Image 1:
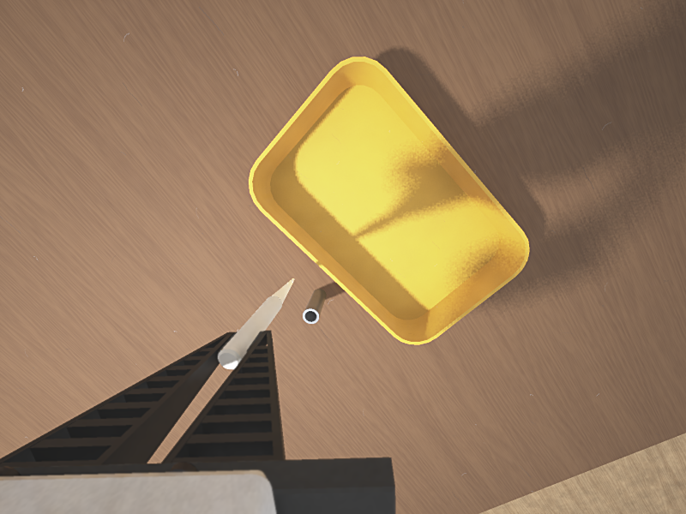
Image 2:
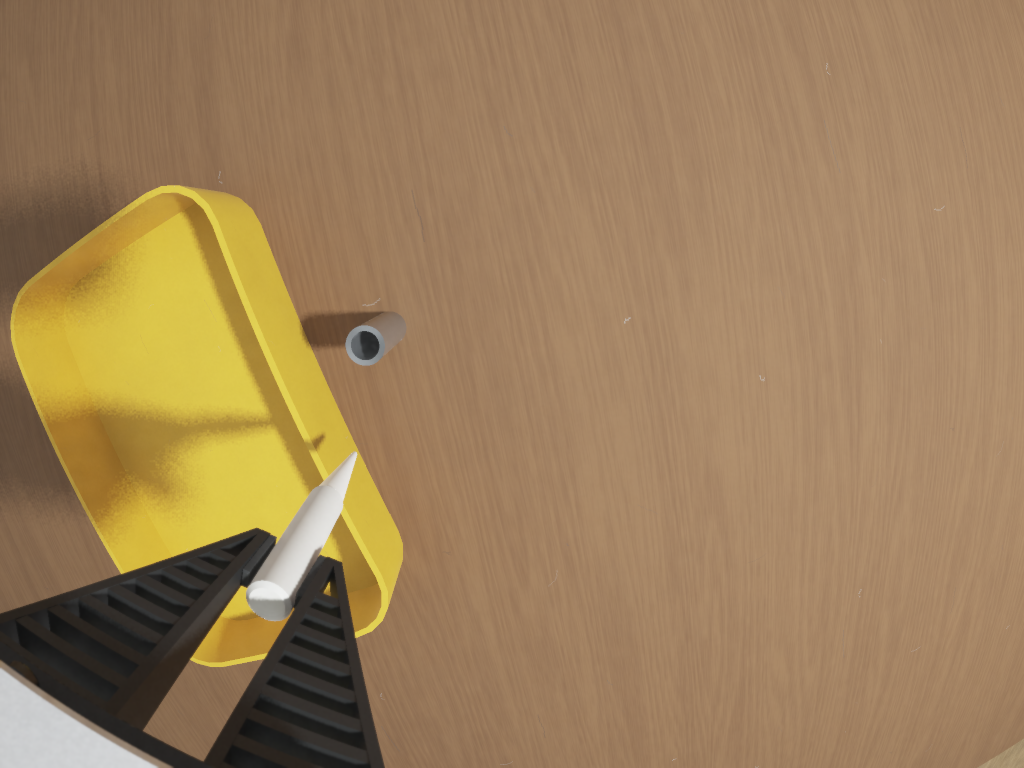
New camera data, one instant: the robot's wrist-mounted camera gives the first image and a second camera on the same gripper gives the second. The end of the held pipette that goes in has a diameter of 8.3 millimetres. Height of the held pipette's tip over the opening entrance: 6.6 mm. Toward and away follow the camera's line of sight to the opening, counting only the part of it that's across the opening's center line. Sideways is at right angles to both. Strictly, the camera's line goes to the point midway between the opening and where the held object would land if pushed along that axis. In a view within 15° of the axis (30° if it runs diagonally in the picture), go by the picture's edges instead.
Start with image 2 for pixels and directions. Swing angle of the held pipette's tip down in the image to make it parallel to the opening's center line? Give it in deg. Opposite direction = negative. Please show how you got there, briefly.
Tip at [354, 454]
50 mm back along its center line: [312, 525]
If it were straight, that would be at [304, 526]
The difference has a component of 1.9 px up in the image
At about 3.76 px/mm, that's 1.9 / 3.76 = 0.5 mm
Its back end leans asin(0.5 / 50) = 1° that way, so its tip points down in the image
Answer: -1

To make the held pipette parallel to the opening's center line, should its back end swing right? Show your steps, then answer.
Tip at [354, 454]
50 mm back along its center line: [312, 525]
If it were straight, that would be at [304, 526]
The difference has a component of 7.9 px right
At about 3.9 px/mm, that's 7.9 / 3.9 = 2.0 mm
Its back end leans asin(2.0 / 50) = 2° that way, so its tip points left
Answer: No

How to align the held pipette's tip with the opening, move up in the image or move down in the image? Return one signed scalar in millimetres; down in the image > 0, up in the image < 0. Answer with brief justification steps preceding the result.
Tip at [354, 454], opening at [365, 345]
Gap along the axis ≈ 6.6 mm
Pushed straight in, it lands at [359, 447]
Its miss has a component of 101.8 px down in the image
Scale that way ≈ 3.04 px/mm
Offset = 101.8 / 3.04 = 33.5 mm
Answer: -33.5

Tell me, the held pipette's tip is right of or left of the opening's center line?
Left

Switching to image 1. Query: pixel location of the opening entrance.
[310, 316]

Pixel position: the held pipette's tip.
[293, 279]

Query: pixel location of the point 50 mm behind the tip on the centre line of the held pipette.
[264, 315]

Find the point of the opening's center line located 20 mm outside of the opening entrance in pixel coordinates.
[305, 330]

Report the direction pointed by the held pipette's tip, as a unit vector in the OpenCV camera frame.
[0.07, -0.28, 0.96]

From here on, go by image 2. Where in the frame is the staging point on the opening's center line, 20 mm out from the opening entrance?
[348, 357]

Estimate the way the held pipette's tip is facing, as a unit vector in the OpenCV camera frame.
[-0.05, -0.22, 0.97]

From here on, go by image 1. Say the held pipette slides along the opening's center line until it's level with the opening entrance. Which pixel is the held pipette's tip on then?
[295, 276]

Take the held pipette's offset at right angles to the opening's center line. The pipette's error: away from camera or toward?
Toward the camera.

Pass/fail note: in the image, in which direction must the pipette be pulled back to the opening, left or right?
Right
